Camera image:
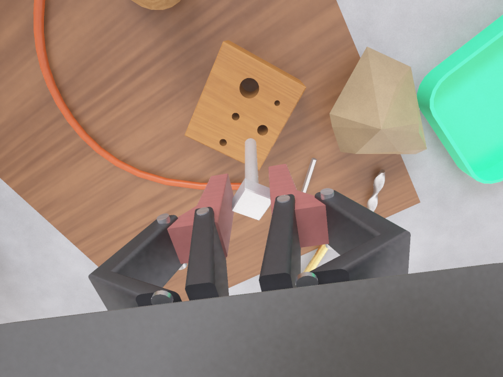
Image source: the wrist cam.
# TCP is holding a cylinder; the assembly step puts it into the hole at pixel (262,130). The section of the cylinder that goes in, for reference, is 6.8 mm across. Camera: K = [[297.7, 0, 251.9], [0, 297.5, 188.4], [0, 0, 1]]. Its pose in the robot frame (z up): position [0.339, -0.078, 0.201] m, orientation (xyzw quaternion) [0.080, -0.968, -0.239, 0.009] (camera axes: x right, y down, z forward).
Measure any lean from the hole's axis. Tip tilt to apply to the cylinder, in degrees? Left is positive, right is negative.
-2°
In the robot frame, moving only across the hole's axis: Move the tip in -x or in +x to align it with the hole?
-x
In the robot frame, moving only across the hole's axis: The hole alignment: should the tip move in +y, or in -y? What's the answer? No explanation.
-y
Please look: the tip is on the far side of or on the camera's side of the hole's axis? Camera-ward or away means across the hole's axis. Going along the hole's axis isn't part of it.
Far side
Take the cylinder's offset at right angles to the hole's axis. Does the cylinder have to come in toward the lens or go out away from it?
in
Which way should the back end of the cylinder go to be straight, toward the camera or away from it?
Toward the camera, by 11°.
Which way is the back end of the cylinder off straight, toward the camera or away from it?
Away from the camera, by 11°.
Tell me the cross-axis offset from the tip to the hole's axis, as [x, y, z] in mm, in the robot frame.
[-7.1, -2.6, 0.0]
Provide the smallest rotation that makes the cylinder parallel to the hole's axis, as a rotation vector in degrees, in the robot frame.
[11, 4, 0]
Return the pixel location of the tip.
(250, 143)
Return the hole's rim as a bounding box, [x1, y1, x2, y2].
[257, 124, 268, 135]
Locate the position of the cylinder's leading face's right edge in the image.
(256, 143)
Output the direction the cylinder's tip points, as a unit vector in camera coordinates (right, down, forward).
[-0.02, -0.63, 0.78]
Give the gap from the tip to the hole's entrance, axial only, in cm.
2.23 cm
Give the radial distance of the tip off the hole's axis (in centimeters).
0.75 cm
